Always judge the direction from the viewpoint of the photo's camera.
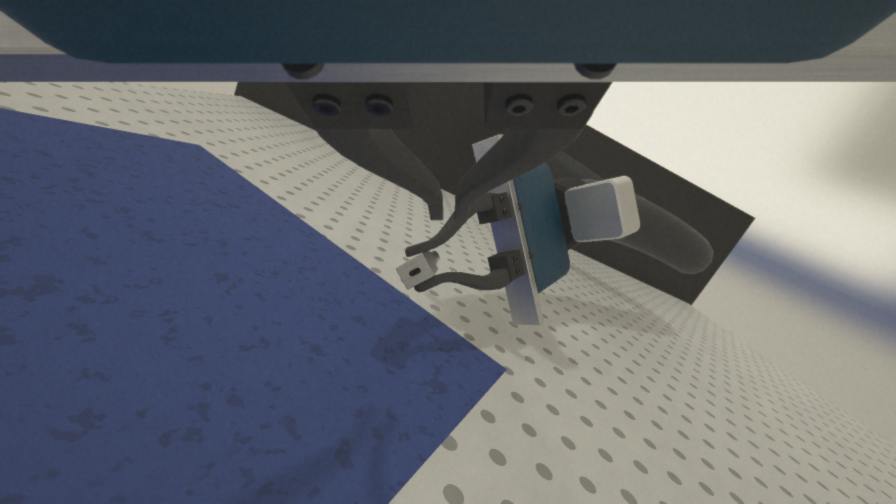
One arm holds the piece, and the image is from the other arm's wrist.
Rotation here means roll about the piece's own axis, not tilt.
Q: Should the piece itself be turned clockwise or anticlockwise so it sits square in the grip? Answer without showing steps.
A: clockwise
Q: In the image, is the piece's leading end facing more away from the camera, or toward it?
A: toward
